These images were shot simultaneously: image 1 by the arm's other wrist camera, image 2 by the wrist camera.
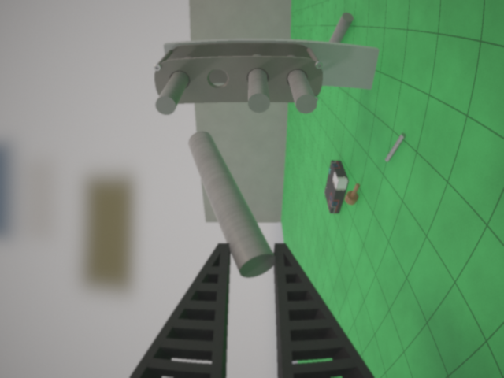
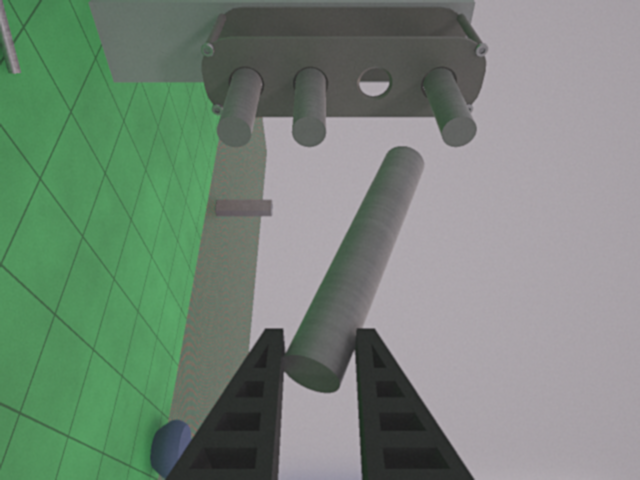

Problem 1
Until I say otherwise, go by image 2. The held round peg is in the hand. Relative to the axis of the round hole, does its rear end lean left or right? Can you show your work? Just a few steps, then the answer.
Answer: Leading end at [404, 163]
50 mm back along its center line: [367, 246]
If it were straight, that would be at [424, 251]
The difference has a component of 54.6 px left
At about 3.09 px/mm, that's 54.6 / 3.09 = 17.7 mm
Its rear end leans asin(17.7 / 50) = 21° that way, so its leading end points right
So: Left
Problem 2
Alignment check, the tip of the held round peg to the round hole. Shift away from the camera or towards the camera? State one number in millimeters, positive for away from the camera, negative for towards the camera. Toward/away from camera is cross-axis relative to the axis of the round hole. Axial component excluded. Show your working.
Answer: Image 2: leading end at [404, 163], round hole at [374, 84]
Image 1: leading end at [200, 142], round hole at [218, 78]
Let g be the gap along the axis, d the offset away from image 2's camera, and s the offset to the right in image 2
s ≈ 5.6 mm
In image 2 it looks 32.6 mm out along the axis: 0.43 g + 0.9 d - 0.02 s = 32.6
In image 1 it looks 43.1 mm out along the axis: 0.38 g - 0.77 d + 0.51 s = 43.1
Solving: g = 91.2 mm, d = -7.2 mm
So: 7.2
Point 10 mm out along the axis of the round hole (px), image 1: [216, 82]
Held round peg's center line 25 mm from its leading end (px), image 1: [210, 163]
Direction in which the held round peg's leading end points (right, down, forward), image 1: [-0.36, -0.63, 0.69]
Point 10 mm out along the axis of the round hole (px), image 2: [376, 92]
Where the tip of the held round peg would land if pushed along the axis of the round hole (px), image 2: [382, 68]
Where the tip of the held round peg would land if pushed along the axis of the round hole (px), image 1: [215, 87]
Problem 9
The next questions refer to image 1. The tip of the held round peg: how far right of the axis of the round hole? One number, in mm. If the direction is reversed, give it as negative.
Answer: -0.6
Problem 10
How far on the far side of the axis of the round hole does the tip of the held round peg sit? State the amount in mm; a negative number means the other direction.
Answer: 9.2
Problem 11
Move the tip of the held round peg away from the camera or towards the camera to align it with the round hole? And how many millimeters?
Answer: 9.2 mm towards
